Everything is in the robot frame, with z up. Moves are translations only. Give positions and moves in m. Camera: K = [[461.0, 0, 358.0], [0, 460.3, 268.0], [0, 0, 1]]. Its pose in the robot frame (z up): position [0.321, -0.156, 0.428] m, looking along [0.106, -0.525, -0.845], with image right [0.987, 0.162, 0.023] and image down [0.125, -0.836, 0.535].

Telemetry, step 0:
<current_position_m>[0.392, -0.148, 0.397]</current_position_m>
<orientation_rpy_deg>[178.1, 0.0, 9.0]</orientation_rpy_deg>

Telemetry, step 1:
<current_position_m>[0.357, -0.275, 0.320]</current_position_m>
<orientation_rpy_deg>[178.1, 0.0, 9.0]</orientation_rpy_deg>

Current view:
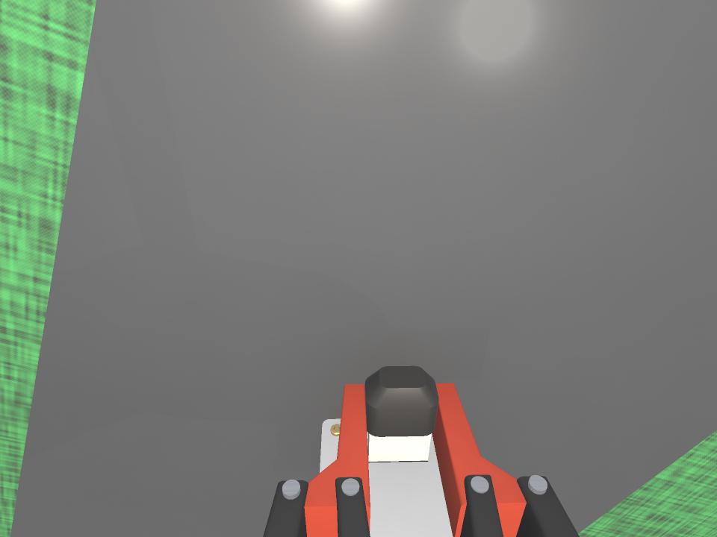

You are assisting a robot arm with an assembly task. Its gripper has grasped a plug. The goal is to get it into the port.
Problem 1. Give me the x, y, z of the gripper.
[0.357, -0.275, 0.320]
